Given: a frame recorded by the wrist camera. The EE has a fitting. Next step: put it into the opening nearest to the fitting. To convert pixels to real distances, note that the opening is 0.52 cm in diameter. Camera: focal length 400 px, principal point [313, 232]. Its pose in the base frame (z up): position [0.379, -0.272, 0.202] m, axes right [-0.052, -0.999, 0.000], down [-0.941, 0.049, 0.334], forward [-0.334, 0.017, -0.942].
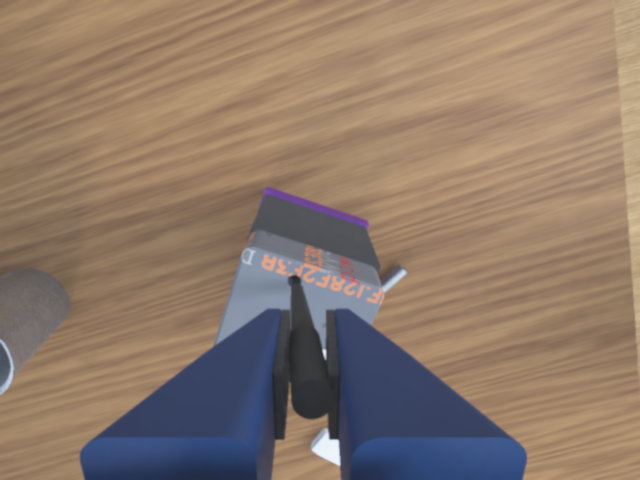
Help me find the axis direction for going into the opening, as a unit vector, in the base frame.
[0.00, 0.00, -1.00]
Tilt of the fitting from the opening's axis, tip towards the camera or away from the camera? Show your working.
If it were straight, the fitting would be seen about 28° from end-on
It's seen about 17° from end-on
Its rear end leans 28 - 17 = 11° towards the camera, so its tip points away from the camera
=> Away
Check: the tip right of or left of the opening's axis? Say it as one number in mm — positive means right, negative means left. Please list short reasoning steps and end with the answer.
Tip at [297, 289], opening at [294, 281]
Gap along the axis ≈ 3.7 mm
Pushed straight in, it lands at [297, 284]
Its miss has a component of 3.5 px right
Scale that way ≈ 2.71 px/mm
Offset = 3.5 / 2.71 = 1.3 mm
=> 1.3
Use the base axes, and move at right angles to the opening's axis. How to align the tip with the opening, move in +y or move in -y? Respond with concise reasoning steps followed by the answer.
Move right ≈ -1.3 mm, along [-0.15, -0.99, 0.00]
Move away from the camera ≈ -1.2 mm, along [-0.99, 0.15, 0.00]
y: -1.3 × -0.99 + -1.2 × 0.15 = 1.1 mm
=> +y
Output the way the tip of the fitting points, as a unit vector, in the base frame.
[-0.18, 0.09, -0.98]
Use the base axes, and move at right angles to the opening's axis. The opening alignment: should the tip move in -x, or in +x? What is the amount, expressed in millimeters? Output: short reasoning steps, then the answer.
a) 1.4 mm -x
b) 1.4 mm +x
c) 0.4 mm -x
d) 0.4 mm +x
Move right ≈ -1.3 mm, along [-0.15, -0.99, 0.00]
Move away from the camera ≈ -1.2 mm, along [-0.99, 0.15, 0.00]
x: -1.3 × -0.15 + -1.2 × -0.99 = 1.4 mm
=> b
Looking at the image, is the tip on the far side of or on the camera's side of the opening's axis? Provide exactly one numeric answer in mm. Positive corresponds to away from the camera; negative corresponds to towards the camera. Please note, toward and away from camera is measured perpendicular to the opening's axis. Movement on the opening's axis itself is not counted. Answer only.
1.2
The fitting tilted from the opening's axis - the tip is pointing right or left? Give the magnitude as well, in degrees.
Left, 4 degrees
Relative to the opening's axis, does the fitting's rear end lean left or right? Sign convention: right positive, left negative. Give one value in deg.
4
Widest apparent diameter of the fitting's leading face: 13 px
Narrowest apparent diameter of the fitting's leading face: 12 px
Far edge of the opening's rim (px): [293, 287]
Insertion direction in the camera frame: [0.00, -0.33, 0.94]
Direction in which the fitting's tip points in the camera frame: [-0.08, -0.15, 0.98]
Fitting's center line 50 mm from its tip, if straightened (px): [288, 385]
